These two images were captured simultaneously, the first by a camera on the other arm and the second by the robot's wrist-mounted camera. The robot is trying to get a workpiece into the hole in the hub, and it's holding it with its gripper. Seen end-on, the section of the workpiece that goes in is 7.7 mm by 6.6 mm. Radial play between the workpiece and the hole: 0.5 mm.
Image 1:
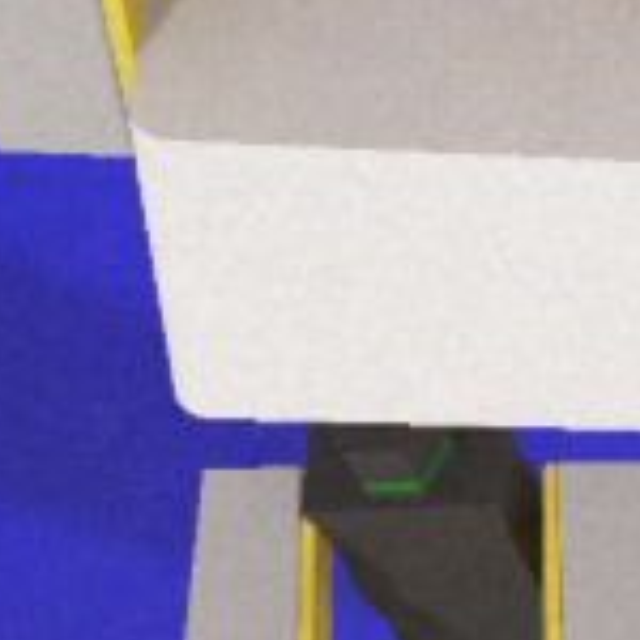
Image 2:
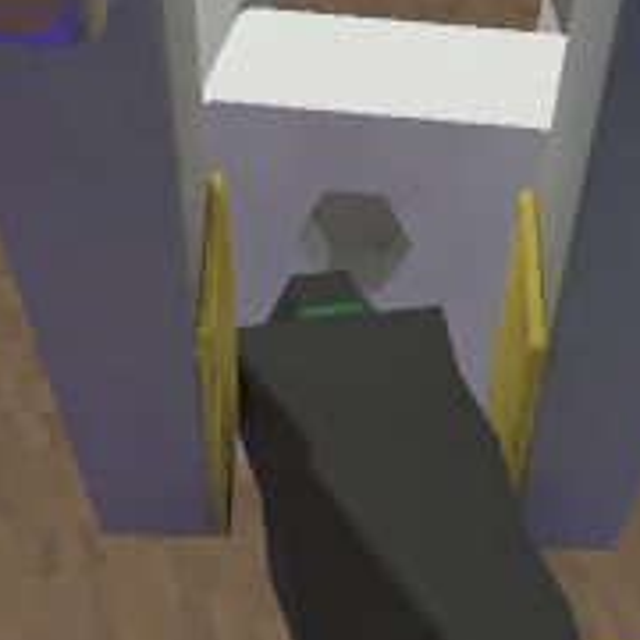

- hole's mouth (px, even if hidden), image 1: (400, 284)
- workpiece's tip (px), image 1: (376, 406)
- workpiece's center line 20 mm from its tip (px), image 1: (447, 532)
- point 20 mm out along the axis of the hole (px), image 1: (396, 462)
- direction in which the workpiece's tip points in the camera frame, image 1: [-0.15, -0.50, -0.85]
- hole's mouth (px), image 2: (353, 242)
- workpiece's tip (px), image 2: (320, 313)
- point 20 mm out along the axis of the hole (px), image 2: (330, 370)
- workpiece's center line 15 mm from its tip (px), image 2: (361, 443)
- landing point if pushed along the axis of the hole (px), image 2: (336, 237)
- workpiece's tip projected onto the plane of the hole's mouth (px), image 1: (376, 287)
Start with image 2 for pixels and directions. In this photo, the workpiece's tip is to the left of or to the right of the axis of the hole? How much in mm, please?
left, 1.4 mm
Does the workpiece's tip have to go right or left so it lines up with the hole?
right
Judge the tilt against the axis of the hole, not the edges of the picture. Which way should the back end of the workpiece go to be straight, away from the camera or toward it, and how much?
Toward the camera, 2 degrees.
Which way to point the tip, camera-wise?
Away from the camera.
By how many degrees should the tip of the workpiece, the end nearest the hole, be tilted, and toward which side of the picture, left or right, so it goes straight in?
16° to the right
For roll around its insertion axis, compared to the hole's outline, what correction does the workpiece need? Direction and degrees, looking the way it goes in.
Clockwise 3°
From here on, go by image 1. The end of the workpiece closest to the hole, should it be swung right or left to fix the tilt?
It should be swung right.
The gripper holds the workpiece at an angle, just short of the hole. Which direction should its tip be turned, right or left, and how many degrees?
Right, 15 degrees
